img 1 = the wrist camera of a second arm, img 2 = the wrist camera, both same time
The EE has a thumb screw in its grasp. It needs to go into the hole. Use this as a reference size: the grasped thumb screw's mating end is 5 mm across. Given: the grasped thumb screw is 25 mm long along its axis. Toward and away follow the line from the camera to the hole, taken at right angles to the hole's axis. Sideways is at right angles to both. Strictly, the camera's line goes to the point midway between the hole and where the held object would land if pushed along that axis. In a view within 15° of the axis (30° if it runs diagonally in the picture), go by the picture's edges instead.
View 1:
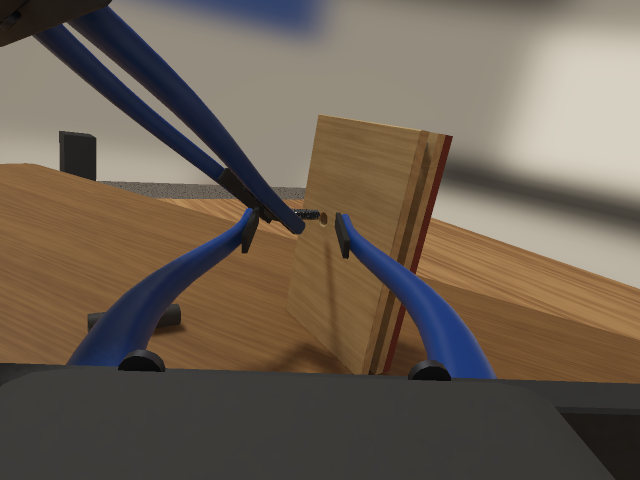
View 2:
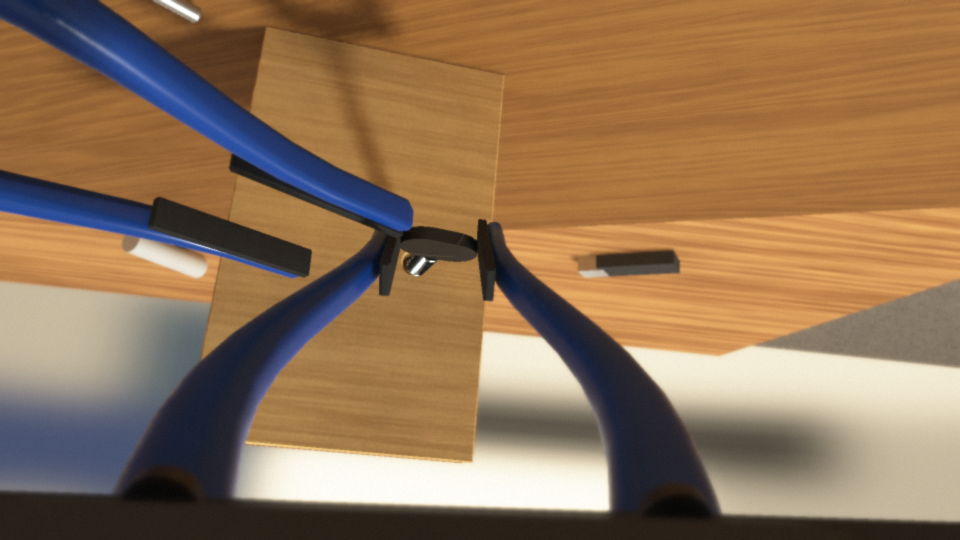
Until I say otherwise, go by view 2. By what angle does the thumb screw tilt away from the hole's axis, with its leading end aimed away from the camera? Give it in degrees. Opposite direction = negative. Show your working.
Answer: Leading end at (415, 266)
20 mm back along its center line: (440, 243)
If it were straight, that would be at (428, 242)
The difference has a component of 5.3 px away from the camera
At about 4.34 px/mm, that's 5.3 / 4.34 = 1.2 mm
Its tail end leans asin(1.2 / 20) = 3° that way, so its leading end points toward the camera
Final answer: -3

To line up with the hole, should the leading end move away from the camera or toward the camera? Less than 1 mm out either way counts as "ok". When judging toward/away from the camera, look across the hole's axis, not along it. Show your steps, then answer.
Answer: View 2: leading end at (415, 266), hole at (414, 262)
View 1: leading end at (317, 214), hole at (323, 219)
Let g be the gap along the axis, d the offset away from view 2's camera, and s the offset to the right in view 2
s ≈ 0.8 mm
In view 2 it looks -0.8 mm out along the axis: 0.3 g + 0.95 d - 0.01 s = -0.8
In view 1 it looks 2.7 mm out along the axis: 0.8 g + 0.36 d + 0.48 s = 2.7
Solving: g = 3.8 mm, d = -2.0 mm
Final answer: Away

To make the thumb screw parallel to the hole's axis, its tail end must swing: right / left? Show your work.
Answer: Leading end at (415, 266)
20 mm back along its center line: (440, 243)
If it were straight, that would be at (428, 242)
The difference has a component of 10.6 px right
At about 4.62 px/mm, that's 10.6 / 4.62 = 2.3 mm
Its tail end leans asin(2.3 / 20) = 7° that way, so its leading end points left
Final answer: Left
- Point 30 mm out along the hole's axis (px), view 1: (267, 219)
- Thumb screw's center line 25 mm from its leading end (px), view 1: (267, 213)
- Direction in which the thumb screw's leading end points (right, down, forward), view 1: [0.88, 0.00, 0.48]
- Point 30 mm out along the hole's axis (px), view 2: (434, 224)
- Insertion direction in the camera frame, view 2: [-0.23, 0.26, 0.94]
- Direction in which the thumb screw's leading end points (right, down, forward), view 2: [-0.35, 0.25, 0.90]
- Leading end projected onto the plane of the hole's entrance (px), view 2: (413, 270)
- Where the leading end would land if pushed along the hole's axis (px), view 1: (324, 214)
